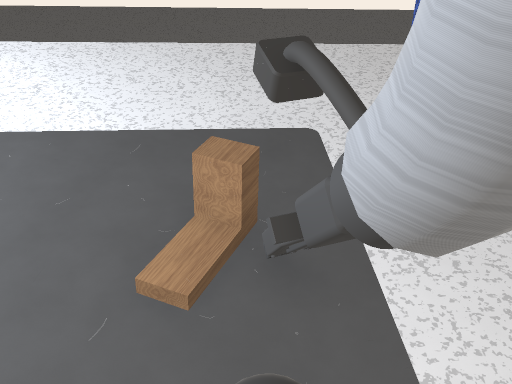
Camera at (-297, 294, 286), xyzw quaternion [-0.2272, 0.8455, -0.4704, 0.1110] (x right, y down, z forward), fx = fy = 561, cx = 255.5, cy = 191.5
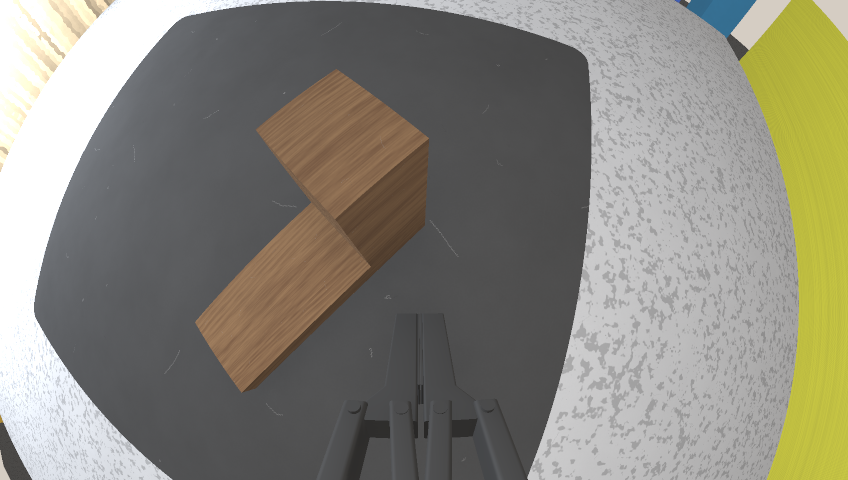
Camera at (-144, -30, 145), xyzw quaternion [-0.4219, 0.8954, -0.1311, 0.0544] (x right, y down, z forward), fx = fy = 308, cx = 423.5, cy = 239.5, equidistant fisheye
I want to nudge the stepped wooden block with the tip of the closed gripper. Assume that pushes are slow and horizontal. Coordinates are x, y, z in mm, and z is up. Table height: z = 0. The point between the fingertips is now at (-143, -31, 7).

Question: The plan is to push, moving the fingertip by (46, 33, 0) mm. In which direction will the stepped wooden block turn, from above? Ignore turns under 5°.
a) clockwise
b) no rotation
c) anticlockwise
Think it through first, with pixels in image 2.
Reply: The push goes from (419, 324) to (303, 290).
In image 2, it goes mostly left.
The center of mass is at (325, 228). Projected to the push's height, it's at (337, 242).
The push's line passes below the center of mass.
Pushing left, below the center of mass, turns it clockwise.
Answer: a

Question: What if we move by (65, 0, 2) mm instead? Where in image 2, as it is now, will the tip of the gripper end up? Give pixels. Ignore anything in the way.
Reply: (334, 216)

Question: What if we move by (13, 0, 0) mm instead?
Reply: (401, 302)
